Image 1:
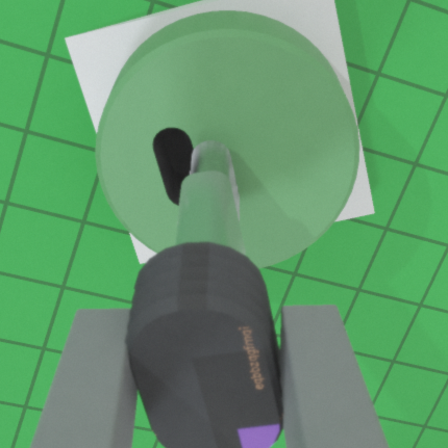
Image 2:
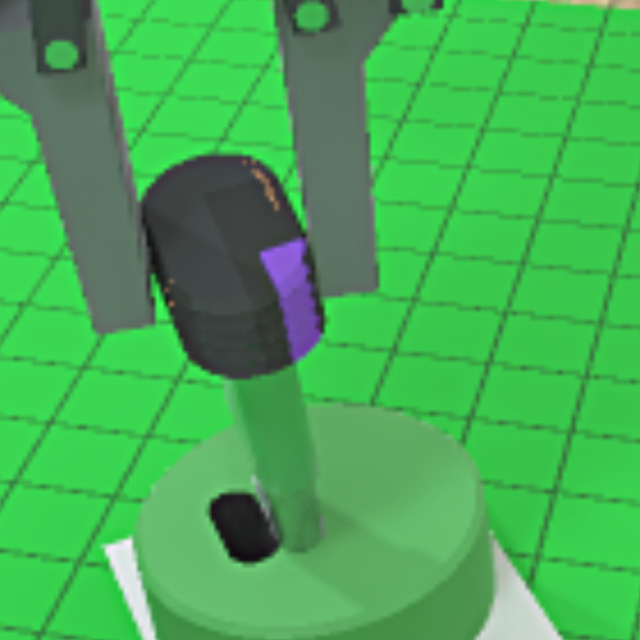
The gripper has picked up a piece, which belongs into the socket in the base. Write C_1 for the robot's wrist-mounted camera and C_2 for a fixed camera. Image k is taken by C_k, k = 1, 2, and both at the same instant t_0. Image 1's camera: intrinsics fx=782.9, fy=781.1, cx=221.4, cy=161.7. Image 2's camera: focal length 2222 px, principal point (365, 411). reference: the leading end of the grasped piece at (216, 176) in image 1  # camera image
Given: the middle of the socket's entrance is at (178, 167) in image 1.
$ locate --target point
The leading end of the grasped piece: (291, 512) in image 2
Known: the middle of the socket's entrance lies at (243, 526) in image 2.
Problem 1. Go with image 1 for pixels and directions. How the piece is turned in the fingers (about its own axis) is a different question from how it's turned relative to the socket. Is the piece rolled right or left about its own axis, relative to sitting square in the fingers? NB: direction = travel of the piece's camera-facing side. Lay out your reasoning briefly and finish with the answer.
Across its tip, its midline runs from (198, 179) to (233, 173)
Square in the fingers, that would run from (198, 176) to (234, 176)
So it's rolled about 11° left
Final answer: left
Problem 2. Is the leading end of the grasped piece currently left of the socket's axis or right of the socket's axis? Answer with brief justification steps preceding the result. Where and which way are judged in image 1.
Tip at (216, 176), socket at (178, 167)
Gap along the axis ≈ 2.2 mm
Pushed straight in, it lands at (216, 172)
Its miss has a component of 37.8 px right
Scale that way ≈ 4.17 px/mm
Offset = 37.8 / 4.17 = 9.1 mm
Final answer: right
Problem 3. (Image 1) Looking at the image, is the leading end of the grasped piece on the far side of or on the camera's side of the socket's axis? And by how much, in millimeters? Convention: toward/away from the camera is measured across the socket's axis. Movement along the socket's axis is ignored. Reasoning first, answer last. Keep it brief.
Image 1: tip at (216, 176), socket at (178, 167)
Image 2: tip at (291, 512), socket at (243, 526)
Let g be the gap along the axis, d the offset away from image 1's camera, and s the offset to the right in image 1
s ≈ 9.1 mm
In image 1 it looks 0.9 mm out along the axis: 0.41 g + 0.91 d - 0.05 s = 0.9
In image 2 it looks 0.4 mm out along the axis: 0.77 g - 0.63 d - 0.1 s = 0.4
Solving: g = 2.1 mm, d = 0.5 mm
Final answer: far side, 0.5 mm
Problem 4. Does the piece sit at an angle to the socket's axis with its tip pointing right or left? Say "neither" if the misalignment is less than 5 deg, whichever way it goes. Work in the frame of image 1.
neither
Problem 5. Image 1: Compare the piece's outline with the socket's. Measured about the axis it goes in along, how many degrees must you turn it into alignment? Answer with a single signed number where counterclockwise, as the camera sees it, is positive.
+3 degrees
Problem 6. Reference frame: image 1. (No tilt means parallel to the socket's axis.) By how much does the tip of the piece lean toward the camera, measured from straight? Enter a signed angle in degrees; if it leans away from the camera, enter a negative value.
7°
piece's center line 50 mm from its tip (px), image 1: (210, 319)
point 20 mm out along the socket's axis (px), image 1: (174, 205)
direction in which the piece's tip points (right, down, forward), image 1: [0.02, -0.51, 0.86]
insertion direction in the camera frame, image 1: [0.00, -0.40, 0.92]
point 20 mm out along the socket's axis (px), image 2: (223, 439)
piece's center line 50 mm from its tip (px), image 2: (241, 306)
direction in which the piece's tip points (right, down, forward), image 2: [0.14, 0.70, 0.70]
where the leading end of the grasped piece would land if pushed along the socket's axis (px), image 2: (293, 521)
